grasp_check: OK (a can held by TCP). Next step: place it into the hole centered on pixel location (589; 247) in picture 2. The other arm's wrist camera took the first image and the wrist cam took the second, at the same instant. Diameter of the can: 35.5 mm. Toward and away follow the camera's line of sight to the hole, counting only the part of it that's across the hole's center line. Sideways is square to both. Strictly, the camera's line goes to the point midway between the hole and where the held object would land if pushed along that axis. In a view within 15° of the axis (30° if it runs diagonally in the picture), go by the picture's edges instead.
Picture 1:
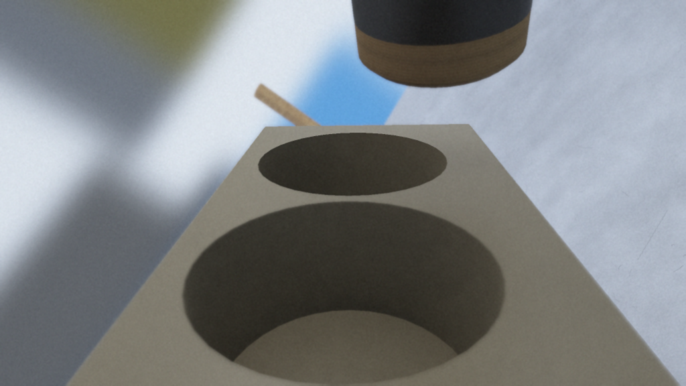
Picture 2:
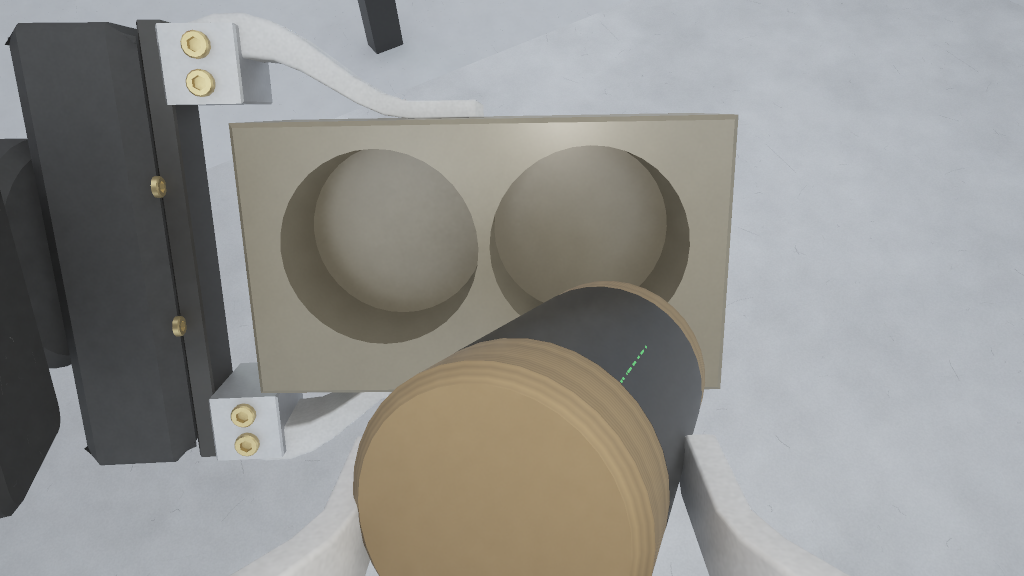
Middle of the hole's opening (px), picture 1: (352, 158)
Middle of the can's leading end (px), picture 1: (439, 50)
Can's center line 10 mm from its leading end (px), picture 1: (439, 5)
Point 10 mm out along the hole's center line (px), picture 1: (351, 117)
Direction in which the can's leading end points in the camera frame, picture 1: [0.14, 0.73, 0.67]
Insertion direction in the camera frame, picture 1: [0.02, 0.92, 0.40]
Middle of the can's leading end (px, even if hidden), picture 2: (611, 369)
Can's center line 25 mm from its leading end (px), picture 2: (579, 409)
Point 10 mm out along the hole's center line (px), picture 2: (593, 256)
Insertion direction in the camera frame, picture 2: [0.02, -0.26, 0.97]
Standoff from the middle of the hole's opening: 24 mm
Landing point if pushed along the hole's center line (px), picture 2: (598, 330)
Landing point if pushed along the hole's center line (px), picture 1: (433, 154)
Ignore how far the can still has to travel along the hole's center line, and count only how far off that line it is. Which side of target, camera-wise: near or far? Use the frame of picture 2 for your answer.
Far.
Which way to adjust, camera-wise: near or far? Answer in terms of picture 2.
Near.
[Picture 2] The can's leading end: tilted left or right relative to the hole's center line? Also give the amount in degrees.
16 deg right
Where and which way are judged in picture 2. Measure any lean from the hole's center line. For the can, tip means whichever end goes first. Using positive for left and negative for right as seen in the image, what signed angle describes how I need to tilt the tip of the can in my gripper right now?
16°
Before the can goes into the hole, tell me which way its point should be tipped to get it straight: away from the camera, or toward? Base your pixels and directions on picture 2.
Toward
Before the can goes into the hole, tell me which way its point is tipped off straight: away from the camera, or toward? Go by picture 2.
Away
